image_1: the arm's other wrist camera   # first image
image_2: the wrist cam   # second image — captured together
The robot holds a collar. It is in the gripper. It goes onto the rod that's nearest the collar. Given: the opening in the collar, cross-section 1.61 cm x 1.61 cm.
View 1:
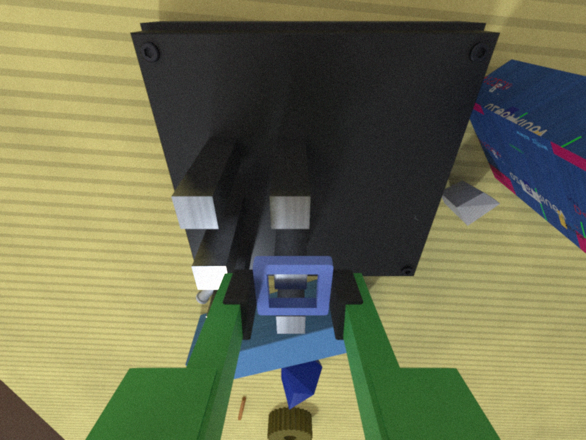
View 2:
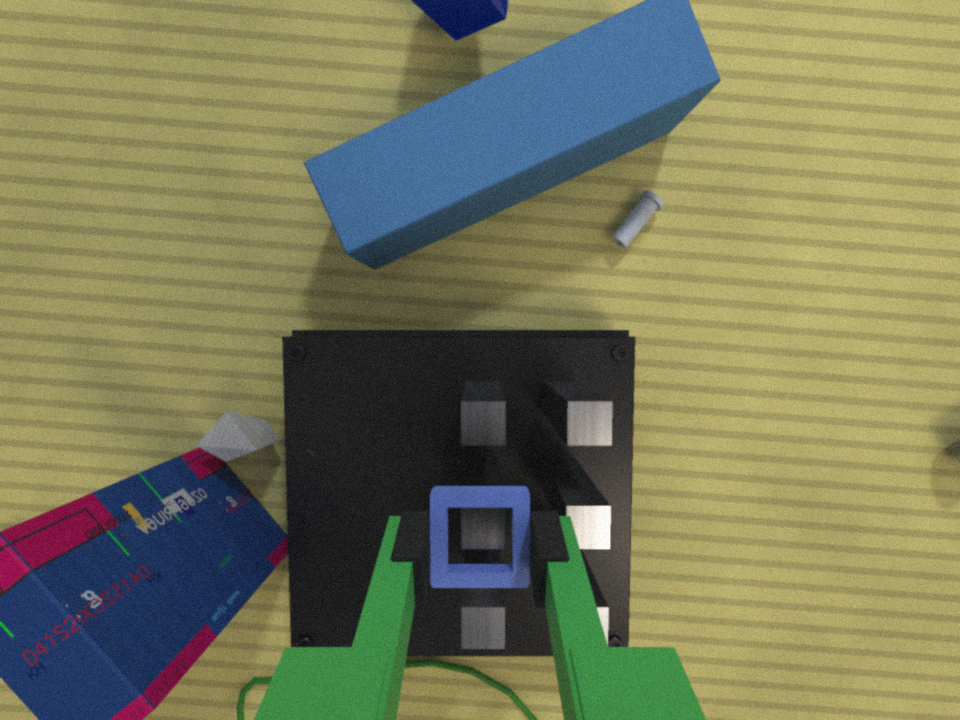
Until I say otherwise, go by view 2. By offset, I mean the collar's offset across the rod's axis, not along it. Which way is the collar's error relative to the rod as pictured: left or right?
Left
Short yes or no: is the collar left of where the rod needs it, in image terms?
Yes
